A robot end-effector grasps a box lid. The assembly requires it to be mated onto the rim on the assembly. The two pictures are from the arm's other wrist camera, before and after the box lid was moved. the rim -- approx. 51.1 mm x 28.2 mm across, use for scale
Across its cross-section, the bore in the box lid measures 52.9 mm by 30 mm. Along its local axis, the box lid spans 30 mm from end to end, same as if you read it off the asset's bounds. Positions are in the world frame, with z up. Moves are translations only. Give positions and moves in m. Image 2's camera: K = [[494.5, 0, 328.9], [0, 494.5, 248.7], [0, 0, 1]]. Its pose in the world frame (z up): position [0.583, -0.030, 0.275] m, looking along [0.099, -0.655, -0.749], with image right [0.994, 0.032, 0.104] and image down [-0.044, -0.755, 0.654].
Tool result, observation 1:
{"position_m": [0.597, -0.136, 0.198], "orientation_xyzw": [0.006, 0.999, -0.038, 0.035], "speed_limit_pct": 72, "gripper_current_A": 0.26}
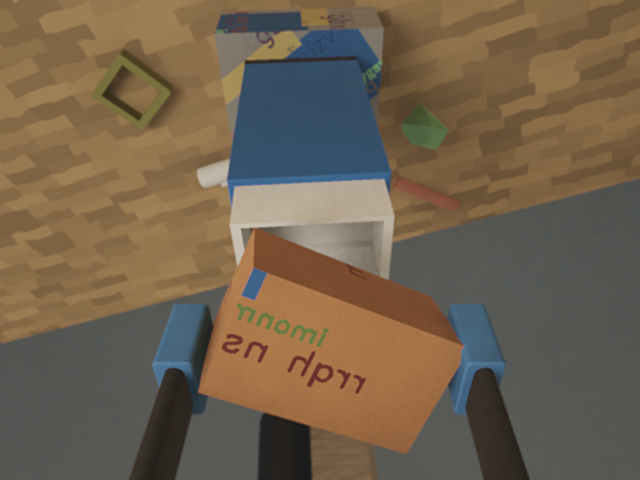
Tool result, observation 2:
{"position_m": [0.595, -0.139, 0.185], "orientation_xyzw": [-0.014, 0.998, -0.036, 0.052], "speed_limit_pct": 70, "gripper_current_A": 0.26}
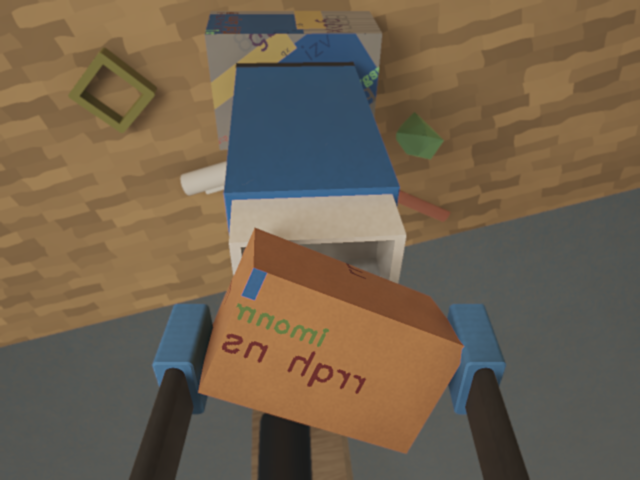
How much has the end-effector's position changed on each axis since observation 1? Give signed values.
[-0.002, -0.003, -0.013]
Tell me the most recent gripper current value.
0.26 A
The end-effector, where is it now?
[0.595, -0.139, 0.185]
